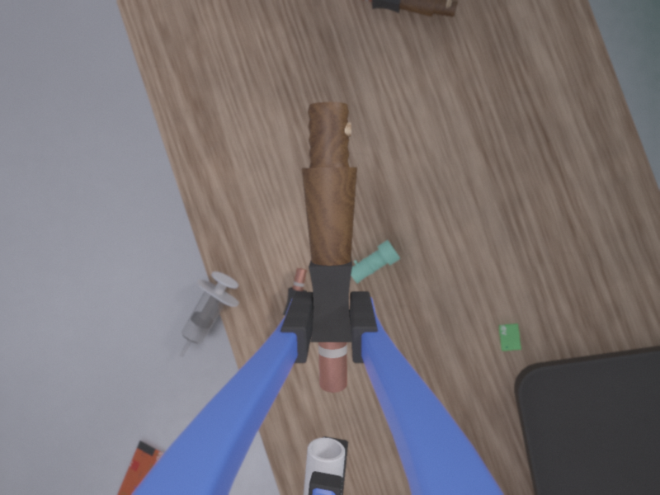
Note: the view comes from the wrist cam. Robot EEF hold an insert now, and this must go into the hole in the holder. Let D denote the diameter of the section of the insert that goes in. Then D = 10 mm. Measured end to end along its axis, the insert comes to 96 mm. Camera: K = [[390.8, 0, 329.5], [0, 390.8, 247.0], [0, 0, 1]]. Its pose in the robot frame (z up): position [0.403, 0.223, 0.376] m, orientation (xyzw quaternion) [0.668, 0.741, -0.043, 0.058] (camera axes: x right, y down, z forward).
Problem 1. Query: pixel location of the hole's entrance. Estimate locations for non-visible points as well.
(326, 448)

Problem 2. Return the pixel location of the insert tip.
(333, 385)

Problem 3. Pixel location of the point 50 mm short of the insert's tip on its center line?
(330, 249)

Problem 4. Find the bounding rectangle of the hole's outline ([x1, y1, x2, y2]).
[311, 439, 341, 458]

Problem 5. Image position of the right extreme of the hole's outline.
(341, 450)

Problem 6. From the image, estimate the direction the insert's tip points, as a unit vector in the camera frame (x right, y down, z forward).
[0.02, 0.98, 0.19]

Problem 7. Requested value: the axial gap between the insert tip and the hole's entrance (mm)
24.4 mm

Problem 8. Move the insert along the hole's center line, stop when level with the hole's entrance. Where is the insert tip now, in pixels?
(327, 447)

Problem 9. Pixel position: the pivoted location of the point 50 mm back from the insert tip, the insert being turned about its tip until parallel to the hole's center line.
(346, 247)

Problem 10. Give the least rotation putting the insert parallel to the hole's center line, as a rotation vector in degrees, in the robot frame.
[-1, -5, -5]

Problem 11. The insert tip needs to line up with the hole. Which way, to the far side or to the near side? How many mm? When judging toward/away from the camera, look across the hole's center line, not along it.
Near side, 0.5 mm

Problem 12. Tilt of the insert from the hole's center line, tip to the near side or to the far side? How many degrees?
Far side, 4 degrees

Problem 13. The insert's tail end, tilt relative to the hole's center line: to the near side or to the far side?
Near side

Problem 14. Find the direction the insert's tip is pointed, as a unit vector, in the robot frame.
[0.98, 0.09, -0.18]
